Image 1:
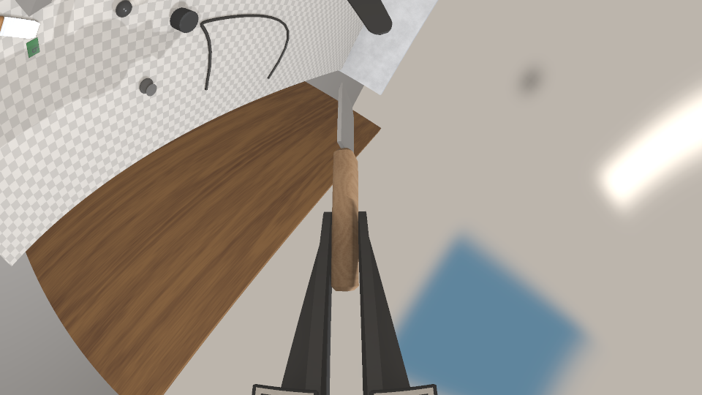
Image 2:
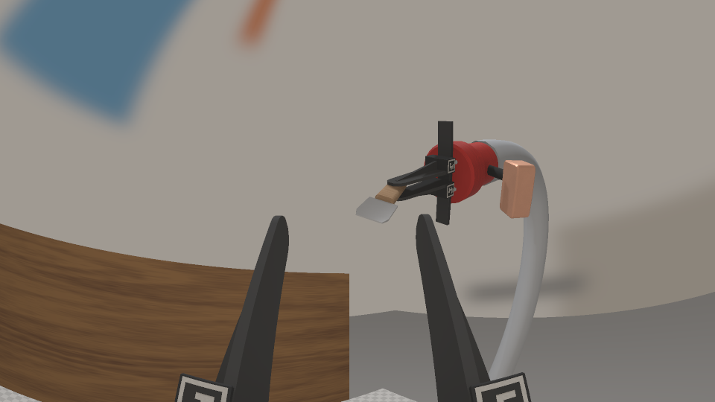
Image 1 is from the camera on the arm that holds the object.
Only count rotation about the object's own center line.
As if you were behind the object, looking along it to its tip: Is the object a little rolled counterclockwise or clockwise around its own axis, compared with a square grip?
counterclockwise
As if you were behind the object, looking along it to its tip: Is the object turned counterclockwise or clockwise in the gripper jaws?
counterclockwise
